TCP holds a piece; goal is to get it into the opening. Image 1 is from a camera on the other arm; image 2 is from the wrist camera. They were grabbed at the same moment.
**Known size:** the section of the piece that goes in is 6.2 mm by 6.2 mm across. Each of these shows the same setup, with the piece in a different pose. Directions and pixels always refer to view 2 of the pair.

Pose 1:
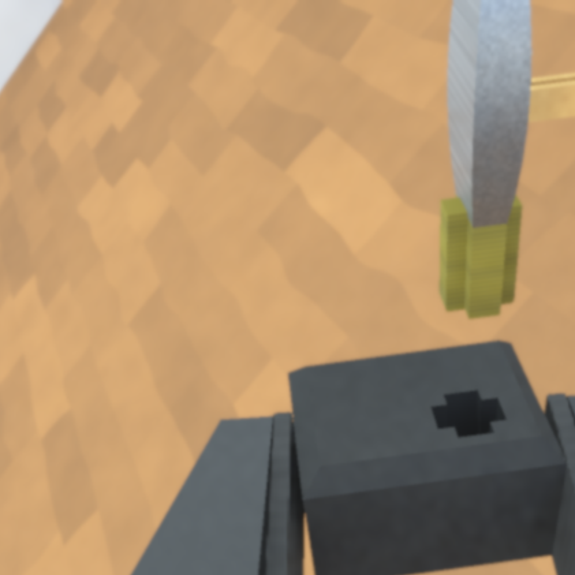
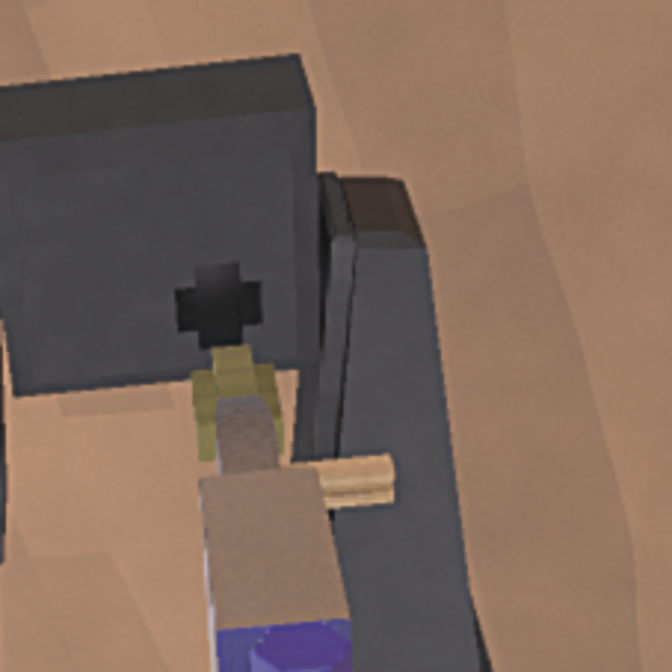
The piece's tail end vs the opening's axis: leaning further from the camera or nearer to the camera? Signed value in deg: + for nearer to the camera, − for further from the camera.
0
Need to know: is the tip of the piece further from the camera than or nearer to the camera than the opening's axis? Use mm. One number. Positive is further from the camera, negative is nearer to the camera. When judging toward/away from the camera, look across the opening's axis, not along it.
0
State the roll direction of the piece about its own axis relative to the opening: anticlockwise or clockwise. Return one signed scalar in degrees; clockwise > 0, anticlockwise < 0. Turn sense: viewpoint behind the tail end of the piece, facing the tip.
0
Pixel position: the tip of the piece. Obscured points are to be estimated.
[232, 384]
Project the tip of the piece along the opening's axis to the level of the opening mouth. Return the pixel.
[221, 311]

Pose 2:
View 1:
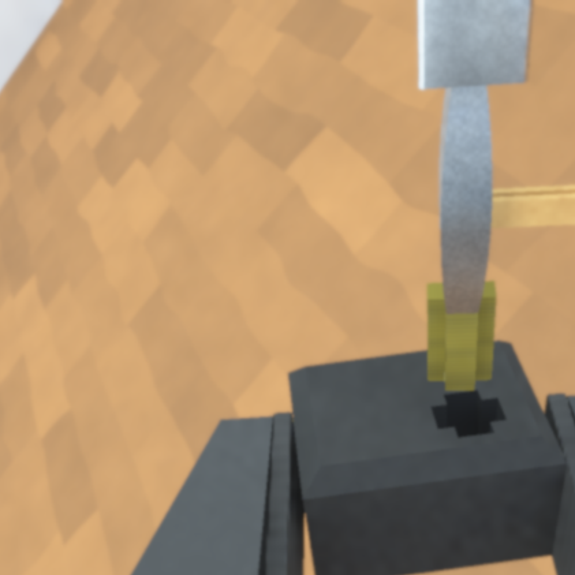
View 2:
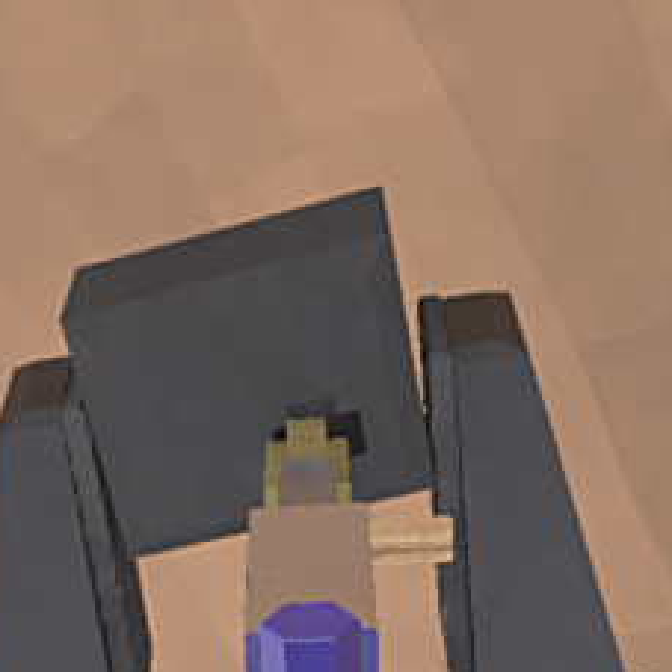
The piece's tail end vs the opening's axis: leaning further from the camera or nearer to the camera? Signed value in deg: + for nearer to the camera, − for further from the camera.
1
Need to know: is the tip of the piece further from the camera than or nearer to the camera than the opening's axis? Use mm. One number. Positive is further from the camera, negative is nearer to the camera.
-1
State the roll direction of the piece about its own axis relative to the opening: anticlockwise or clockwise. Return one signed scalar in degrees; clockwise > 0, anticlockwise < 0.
11
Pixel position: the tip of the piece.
[306, 457]
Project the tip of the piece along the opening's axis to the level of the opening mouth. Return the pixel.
[306, 434]
